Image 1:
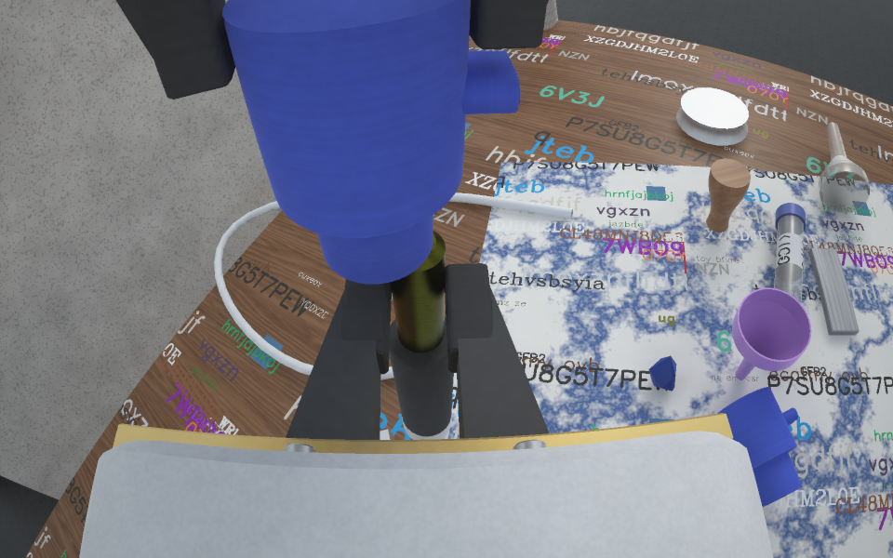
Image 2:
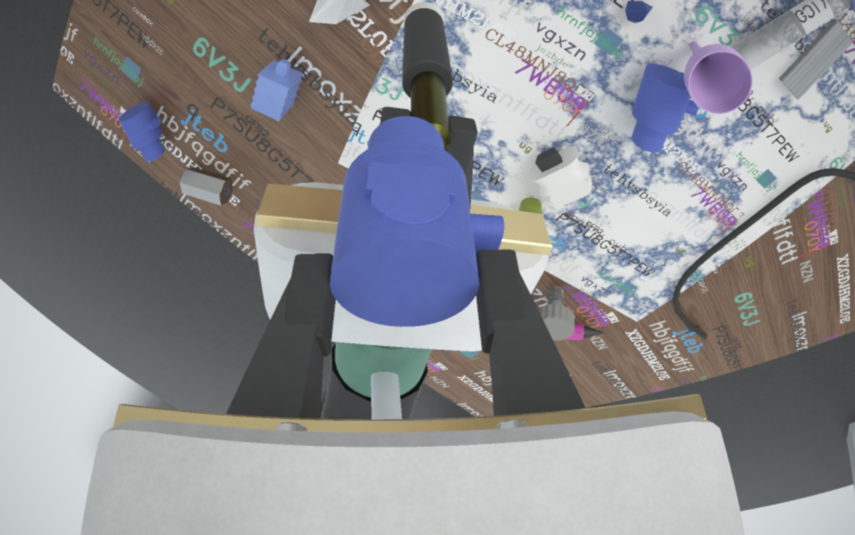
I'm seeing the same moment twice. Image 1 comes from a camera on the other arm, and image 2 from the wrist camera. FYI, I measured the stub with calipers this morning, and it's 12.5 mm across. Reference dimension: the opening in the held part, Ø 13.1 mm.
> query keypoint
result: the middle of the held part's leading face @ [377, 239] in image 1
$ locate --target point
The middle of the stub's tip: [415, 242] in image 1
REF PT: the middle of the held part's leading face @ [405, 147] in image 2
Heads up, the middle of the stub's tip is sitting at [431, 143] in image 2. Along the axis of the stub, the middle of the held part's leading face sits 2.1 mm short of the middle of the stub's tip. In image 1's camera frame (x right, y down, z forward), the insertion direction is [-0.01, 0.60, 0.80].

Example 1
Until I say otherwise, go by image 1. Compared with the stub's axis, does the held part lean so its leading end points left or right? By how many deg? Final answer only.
0 degrees
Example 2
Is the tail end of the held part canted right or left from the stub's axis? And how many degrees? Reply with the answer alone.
0 degrees
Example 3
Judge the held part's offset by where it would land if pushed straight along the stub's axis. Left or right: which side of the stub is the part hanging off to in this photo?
left
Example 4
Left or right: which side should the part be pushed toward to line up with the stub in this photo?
right
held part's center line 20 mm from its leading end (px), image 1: [366, 163]
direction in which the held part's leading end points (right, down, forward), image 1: [-0.01, 0.60, 0.80]
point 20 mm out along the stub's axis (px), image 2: [433, 186]
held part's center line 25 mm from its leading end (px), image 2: [405, 204]
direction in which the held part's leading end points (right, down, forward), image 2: [-0.03, -0.78, 0.62]
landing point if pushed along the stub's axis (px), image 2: [405, 143]
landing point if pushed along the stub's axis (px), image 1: [378, 246]
